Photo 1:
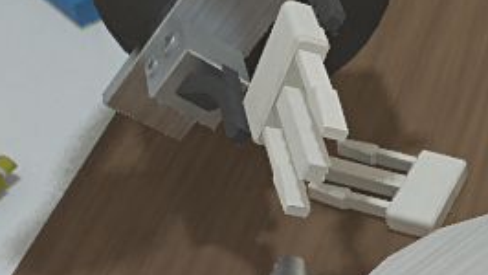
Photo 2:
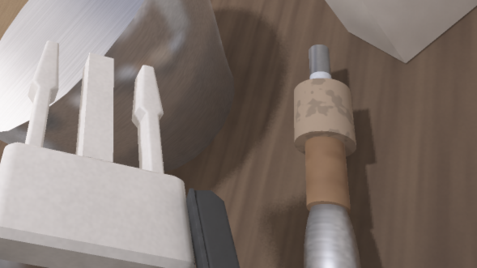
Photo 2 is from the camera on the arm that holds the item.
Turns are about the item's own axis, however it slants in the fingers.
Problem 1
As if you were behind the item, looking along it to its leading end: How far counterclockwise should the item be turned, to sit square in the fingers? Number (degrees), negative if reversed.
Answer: +16
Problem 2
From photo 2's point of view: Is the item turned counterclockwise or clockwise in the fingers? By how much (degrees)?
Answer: Clockwise, 16°
